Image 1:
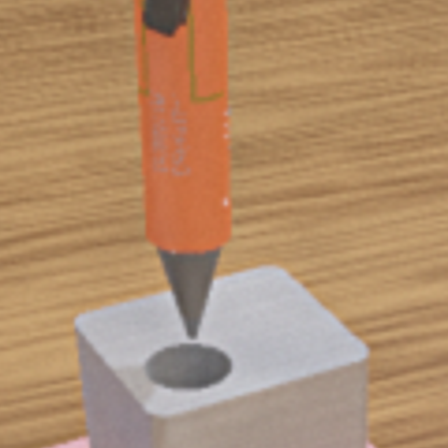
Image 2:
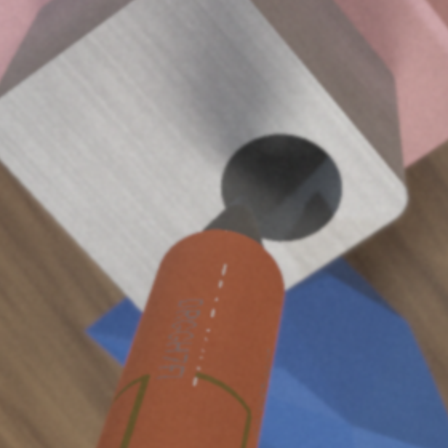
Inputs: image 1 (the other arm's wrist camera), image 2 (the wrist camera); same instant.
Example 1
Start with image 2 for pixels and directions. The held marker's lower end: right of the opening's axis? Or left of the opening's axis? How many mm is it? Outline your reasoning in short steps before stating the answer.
Leading end at (242, 200), opening at (281, 188)
Gap along the axis ≈ 3.4 mm
Pushed straight in, it lands at (244, 189)
Its miss has a component of 37.2 px left
Scale that way ≈ 6.81 px/mm
Offset = 37.2 / 6.81 = 5.5 mm
Answer: 5.5 mm left

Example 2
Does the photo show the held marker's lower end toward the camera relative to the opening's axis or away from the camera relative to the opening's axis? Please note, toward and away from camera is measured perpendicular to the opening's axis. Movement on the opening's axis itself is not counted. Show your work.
Image 2: leading end at (242, 200), opening at (281, 188)
Image 1: leading end at (192, 338), opening at (188, 366)
Let g be the gap along the axis, d the offset away from image 2's camera, and s the offset to the right in image 2
s ≈ -5.5 mm
In image 2 it looks 2.1 mm out along the axis: 0.48 g + 0.87 d + 0.02 s = 2.1
In image 1 it looks 5.7 mm out along the axis: 0.85 g + 0.18 d - 0.5 s = 5.7
Solving: g = 3.3 mm, d = 0.7 mm
Answer: away

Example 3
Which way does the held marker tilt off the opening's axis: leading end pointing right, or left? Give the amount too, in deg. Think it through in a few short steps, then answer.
Leading end at (242, 200)
50 mm back along its center line: (185, 420)
If it were straight, that would be at (214, 424)
The difference has a component of 28.9 px left
At about 9.05 px/mm, that's 28.9 / 9.05 = 3.2 mm
Its back end leans asin(3.2 / 50) = 4° that way, so its leading end points right
Answer: 4° right
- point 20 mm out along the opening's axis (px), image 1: (182, 279)
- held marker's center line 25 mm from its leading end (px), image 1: (188, 224)
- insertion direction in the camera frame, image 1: [-0.03, 0.77, 0.64]
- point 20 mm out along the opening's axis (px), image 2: (276, 261)
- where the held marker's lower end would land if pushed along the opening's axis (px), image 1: (193, 352)
